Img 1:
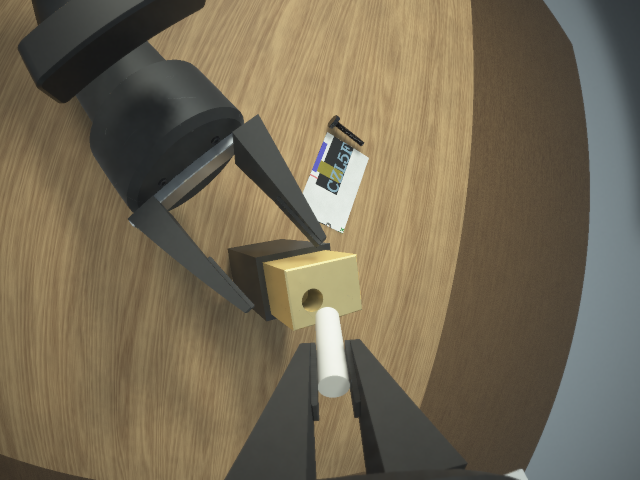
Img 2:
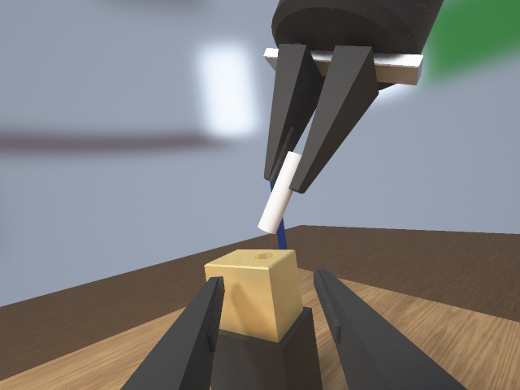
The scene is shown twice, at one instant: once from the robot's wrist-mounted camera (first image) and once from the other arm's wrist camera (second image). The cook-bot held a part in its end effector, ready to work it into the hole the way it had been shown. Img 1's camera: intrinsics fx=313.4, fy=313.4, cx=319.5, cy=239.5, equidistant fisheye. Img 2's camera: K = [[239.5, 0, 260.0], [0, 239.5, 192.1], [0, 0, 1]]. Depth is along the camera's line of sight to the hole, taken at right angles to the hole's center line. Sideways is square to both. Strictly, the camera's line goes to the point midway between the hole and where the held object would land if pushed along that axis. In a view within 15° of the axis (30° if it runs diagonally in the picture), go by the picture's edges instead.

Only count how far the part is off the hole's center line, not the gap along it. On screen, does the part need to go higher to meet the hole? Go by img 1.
Yes

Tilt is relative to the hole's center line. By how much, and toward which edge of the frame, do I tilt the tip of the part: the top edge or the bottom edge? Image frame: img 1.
26° toward the bottom edge

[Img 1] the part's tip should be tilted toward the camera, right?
yes

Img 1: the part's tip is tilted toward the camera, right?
no

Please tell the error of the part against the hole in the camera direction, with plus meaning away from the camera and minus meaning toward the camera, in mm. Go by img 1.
+3.5 mm

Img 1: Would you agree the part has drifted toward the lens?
No

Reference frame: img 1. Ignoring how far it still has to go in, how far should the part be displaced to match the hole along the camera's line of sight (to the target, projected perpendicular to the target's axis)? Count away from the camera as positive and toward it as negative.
-3.5 mm
